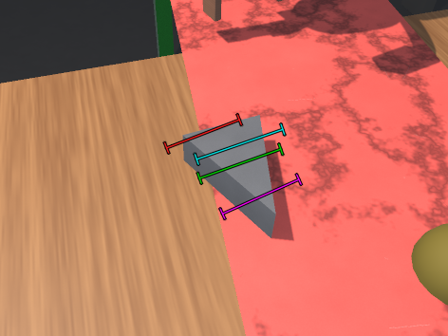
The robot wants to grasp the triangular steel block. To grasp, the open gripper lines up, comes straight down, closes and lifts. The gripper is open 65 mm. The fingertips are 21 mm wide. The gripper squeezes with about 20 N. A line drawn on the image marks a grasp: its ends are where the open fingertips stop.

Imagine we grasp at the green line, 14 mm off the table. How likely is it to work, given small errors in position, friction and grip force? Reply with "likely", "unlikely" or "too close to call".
likely
